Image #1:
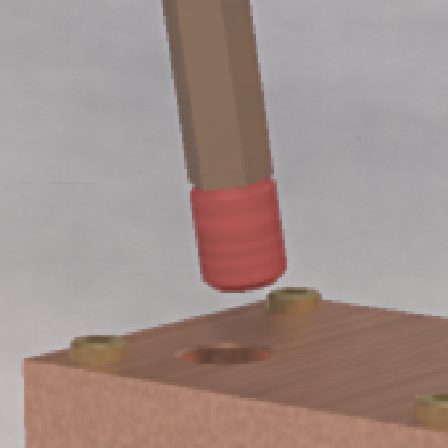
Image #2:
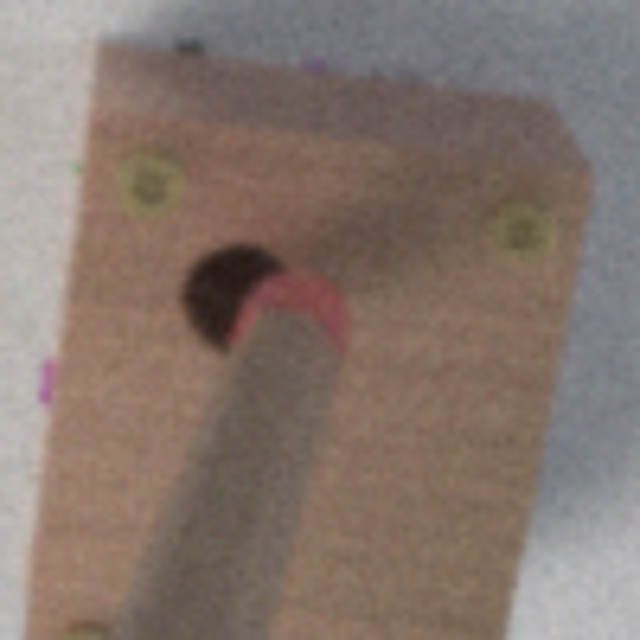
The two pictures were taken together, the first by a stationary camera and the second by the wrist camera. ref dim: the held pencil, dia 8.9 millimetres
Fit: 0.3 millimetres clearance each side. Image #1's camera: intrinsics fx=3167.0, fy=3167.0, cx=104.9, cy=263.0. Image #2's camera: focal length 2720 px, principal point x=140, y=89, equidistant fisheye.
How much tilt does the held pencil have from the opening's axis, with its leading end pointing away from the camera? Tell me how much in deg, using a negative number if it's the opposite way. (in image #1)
6
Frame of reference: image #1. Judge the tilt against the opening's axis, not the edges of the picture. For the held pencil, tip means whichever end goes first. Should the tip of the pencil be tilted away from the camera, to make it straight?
No
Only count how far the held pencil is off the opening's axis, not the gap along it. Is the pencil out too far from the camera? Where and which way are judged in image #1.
Yes
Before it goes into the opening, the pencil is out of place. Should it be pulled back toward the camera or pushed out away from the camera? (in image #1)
Pulled back
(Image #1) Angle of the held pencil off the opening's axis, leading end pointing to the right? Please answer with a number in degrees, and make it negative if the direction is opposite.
7
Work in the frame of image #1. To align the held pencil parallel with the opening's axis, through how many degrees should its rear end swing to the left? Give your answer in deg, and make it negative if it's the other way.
-7
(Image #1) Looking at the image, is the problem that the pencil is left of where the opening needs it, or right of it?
It's right of it.
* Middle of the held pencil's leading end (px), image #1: x=245, y=282
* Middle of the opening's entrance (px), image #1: x=226, y=353
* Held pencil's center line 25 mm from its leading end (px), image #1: x=212, y=44
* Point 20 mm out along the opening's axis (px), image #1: x=223, y=158
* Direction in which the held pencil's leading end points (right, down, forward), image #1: [0.15, 0.95, 0.27]
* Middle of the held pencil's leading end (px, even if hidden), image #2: x=298, y=320
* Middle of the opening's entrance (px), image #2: x=240, y=299
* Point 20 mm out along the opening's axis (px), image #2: x=249, y=381
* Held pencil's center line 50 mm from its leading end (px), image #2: x=226, y=531
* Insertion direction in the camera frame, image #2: [0.00, -0.24, 0.97]
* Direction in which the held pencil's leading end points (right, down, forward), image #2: [0.15, -0.19, 0.97]
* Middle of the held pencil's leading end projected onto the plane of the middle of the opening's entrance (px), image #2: x=294, y=295
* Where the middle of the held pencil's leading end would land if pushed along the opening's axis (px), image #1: x=246, y=345
